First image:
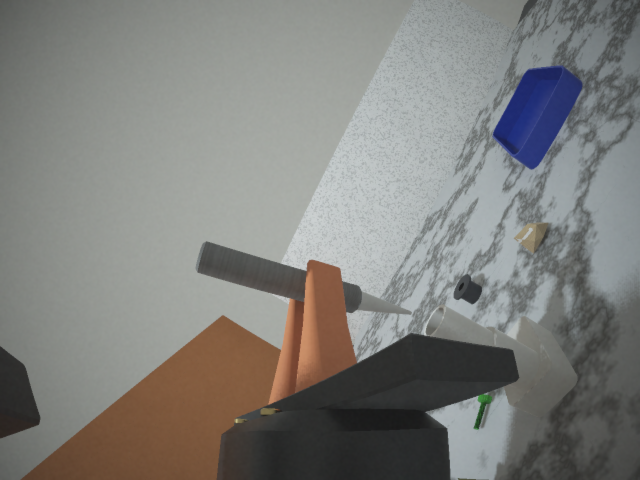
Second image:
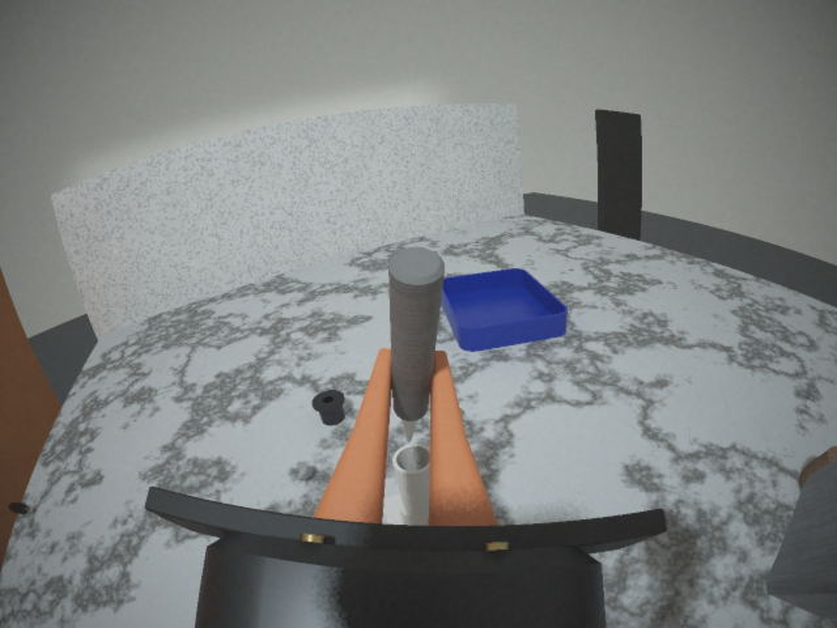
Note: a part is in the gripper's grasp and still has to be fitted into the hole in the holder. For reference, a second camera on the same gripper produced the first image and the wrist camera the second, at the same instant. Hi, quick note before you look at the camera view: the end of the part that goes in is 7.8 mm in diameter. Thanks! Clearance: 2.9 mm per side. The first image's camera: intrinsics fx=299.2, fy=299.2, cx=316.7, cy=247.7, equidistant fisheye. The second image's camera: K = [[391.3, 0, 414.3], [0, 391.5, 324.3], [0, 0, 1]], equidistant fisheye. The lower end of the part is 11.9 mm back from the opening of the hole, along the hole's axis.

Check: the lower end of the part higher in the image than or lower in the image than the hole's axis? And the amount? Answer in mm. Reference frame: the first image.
Lower, 1.6 mm
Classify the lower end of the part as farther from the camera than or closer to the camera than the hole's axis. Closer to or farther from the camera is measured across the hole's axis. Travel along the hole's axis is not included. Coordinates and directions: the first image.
Closer
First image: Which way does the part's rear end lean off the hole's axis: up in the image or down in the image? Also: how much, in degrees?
Down, 11°
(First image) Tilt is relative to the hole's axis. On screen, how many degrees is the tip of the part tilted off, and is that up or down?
11°, up
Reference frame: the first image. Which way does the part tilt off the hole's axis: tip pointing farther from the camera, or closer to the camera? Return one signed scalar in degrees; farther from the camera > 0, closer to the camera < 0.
+23
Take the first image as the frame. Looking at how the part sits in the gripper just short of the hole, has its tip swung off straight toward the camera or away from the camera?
Its tip has swung 23° away from the camera.
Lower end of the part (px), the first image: [410, 313]
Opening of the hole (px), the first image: [434, 321]
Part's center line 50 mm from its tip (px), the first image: [298, 284]
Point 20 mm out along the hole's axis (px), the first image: [395, 300]
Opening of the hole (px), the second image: [413, 458]
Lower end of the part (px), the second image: [409, 440]
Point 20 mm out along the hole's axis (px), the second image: [406, 420]
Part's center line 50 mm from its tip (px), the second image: [412, 365]
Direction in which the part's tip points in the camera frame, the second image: [-0.03, 0.64, 0.77]
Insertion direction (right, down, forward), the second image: [0.12, 0.89, 0.44]
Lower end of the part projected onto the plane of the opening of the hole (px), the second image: [413, 462]
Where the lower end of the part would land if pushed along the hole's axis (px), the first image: [433, 325]
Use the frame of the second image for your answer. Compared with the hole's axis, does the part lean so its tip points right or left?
Left
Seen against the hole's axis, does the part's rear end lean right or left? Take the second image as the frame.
Right
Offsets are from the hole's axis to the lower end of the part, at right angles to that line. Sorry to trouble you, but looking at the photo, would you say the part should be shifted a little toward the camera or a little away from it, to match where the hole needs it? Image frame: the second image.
away
